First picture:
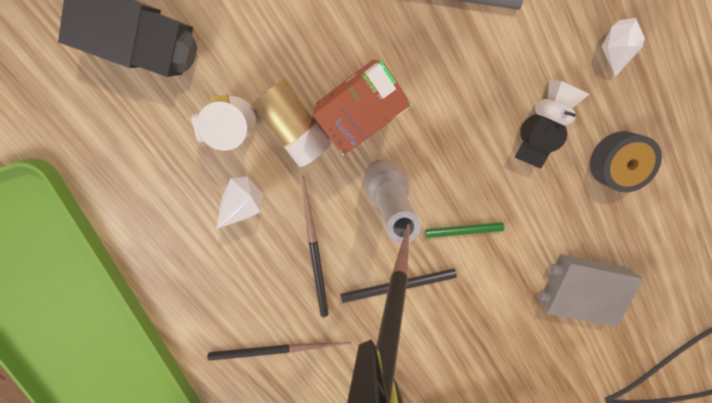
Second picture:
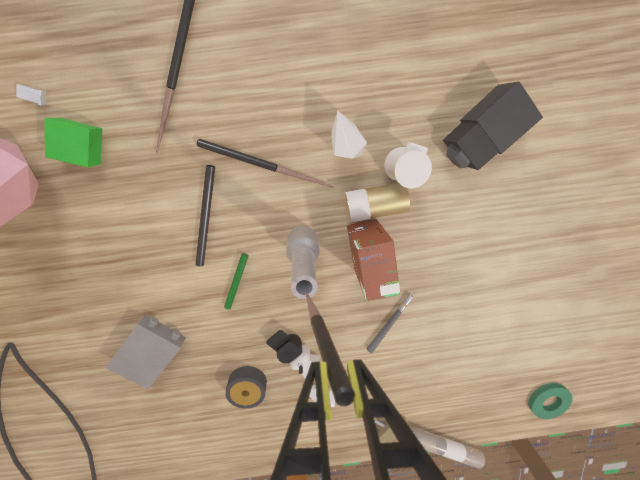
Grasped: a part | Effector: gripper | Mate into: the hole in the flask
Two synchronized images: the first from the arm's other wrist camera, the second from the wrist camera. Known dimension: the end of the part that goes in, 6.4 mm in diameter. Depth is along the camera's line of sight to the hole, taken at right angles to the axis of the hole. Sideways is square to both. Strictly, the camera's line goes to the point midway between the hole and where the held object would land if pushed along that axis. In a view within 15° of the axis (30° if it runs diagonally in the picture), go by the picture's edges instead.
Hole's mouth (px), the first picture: (403, 227)
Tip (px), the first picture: (408, 225)
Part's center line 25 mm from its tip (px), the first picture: (404, 247)
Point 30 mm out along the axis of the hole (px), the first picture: (415, 254)
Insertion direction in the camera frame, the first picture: [-0.06, -0.34, 0.94]
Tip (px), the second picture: (306, 292)
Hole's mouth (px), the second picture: (304, 287)
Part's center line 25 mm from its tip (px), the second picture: (310, 304)
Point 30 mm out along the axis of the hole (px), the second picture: (305, 312)
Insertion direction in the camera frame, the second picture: [-0.06, -0.34, 0.94]
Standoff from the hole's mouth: 2.4 mm
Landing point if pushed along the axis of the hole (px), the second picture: (306, 290)
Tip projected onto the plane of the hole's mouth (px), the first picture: (407, 223)
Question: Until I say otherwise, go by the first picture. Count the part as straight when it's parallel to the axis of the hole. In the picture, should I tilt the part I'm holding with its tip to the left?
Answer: Yes
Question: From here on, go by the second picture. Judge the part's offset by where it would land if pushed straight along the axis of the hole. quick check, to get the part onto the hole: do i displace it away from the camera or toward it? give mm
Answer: toward the camera, 2.7 mm
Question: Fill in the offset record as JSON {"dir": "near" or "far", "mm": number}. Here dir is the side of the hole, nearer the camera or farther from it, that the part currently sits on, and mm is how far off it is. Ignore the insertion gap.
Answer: {"dir": "far", "mm": 2.7}
